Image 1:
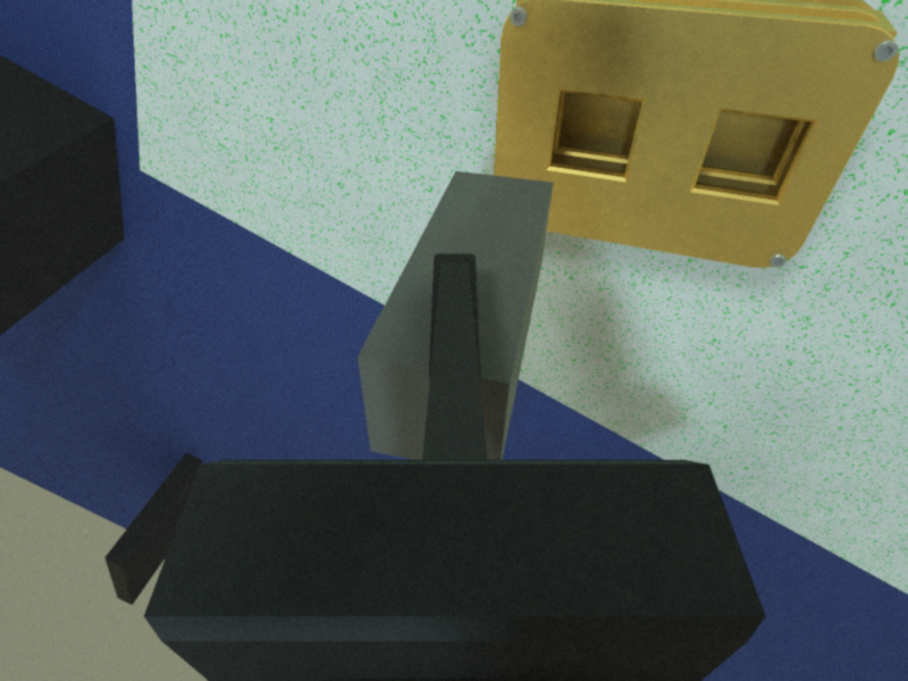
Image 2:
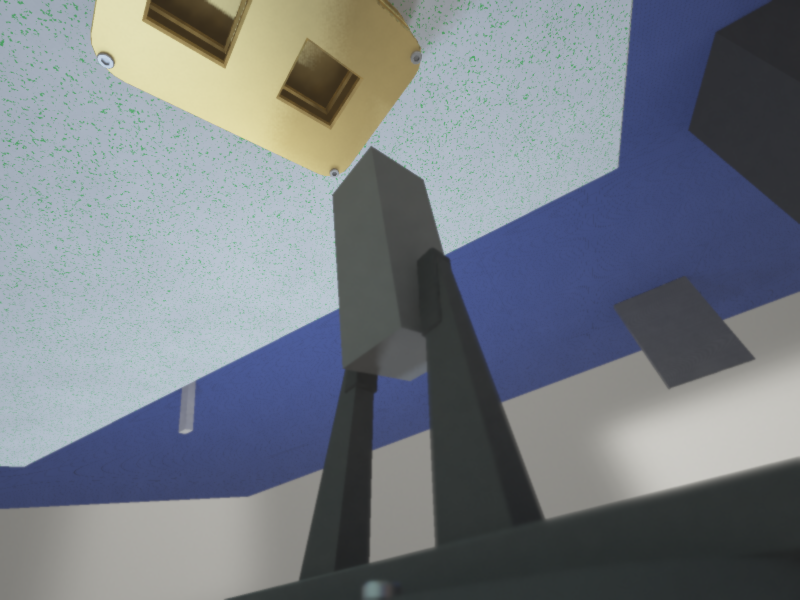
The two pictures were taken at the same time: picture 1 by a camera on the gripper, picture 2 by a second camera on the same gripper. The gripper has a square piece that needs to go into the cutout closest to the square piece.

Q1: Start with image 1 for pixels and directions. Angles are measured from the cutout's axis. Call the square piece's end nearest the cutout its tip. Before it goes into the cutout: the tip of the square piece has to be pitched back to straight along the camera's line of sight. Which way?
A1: Toward the lens

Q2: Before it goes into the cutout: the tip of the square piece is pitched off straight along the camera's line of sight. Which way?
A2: Away from the lens

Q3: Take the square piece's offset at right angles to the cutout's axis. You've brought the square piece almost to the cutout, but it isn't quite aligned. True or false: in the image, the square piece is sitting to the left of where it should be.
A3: True

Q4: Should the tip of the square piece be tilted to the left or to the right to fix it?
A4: The tip should be tilted to the right.

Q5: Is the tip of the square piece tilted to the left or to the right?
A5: The tip is tilted to the left.

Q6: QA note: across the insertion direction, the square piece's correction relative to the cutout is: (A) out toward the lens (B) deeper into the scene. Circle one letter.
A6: A
